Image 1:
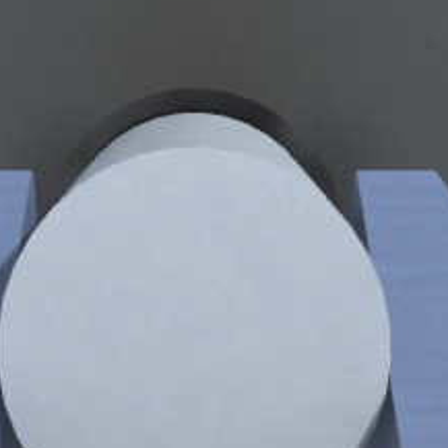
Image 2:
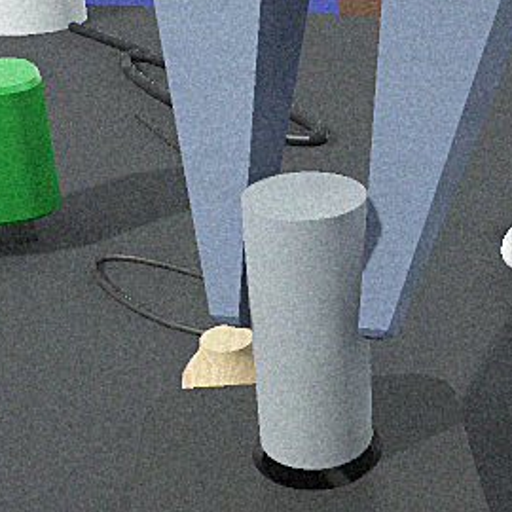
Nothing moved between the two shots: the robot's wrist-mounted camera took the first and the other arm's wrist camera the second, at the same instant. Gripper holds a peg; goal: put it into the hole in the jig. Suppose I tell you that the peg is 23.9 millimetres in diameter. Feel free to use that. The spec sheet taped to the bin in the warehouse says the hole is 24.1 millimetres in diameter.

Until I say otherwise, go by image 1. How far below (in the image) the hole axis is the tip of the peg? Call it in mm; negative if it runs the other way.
0
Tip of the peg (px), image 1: x=194, y=246
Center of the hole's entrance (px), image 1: x=193, y=241
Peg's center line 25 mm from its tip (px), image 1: x=194, y=281
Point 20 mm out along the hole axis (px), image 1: x=193, y=268
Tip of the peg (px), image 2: x=316, y=434
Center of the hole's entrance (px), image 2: x=317, y=449
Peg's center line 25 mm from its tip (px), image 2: x=311, y=333
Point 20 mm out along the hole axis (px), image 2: x=313, y=370
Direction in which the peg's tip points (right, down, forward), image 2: [0.01, 0.89, 0.45]
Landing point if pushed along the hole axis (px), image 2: x=317, y=448
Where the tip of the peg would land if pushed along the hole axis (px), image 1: x=194, y=241
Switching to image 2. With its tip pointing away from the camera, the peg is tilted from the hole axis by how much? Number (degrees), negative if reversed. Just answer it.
0
